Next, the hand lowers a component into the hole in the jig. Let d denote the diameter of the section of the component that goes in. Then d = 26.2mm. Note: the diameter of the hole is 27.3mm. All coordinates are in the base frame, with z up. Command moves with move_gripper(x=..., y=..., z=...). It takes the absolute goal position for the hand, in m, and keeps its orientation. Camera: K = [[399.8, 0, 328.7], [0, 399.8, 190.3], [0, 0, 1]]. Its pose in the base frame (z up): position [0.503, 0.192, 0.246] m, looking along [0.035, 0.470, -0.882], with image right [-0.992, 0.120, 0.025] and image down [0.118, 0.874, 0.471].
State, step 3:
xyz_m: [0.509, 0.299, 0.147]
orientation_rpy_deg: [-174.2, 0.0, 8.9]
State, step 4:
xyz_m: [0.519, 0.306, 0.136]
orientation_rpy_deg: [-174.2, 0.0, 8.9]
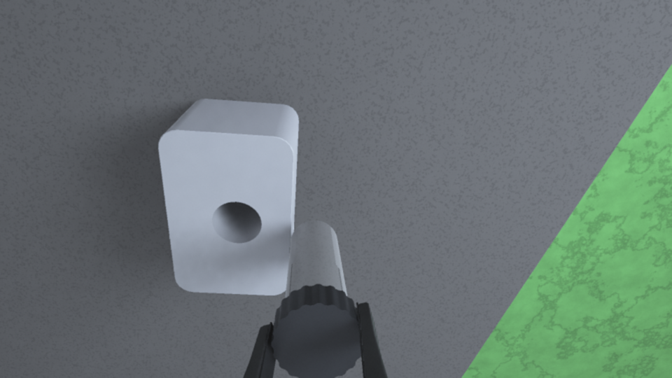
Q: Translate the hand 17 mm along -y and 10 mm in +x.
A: move_gripper(x=0.529, y=0.289, z=0.136)
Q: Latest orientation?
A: [-174.2, 0.0, 8.9]
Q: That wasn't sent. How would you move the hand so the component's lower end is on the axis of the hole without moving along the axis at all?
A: move_gripper(x=0.560, y=0.290, z=0.136)
